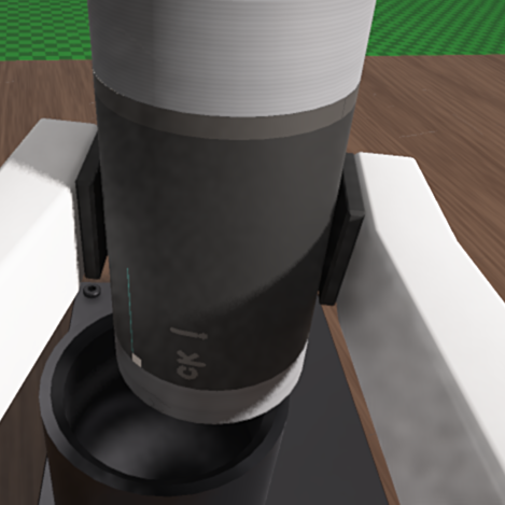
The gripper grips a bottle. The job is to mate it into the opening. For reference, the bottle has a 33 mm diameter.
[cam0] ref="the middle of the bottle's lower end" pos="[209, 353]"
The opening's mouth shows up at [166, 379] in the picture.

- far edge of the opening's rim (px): [175, 310]
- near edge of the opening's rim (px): [155, 472]
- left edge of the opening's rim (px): [65, 370]
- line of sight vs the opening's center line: 40°
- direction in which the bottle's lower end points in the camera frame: [-0.03, 0.81, 0.59]
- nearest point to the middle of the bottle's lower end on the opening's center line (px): [167, 364]
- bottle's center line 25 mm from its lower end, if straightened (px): [222, 241]
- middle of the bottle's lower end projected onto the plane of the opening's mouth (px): [207, 367]

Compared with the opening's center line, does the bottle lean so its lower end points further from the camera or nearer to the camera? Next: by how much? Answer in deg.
0°

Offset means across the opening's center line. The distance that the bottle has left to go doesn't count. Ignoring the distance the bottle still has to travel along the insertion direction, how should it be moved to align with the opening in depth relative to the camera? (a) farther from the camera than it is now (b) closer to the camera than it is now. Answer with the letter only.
b

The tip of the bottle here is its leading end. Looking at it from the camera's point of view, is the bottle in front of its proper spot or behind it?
behind

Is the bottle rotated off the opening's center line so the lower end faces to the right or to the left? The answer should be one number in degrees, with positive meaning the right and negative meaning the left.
2

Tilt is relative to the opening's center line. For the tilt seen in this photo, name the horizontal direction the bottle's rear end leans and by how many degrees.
Left, 2°
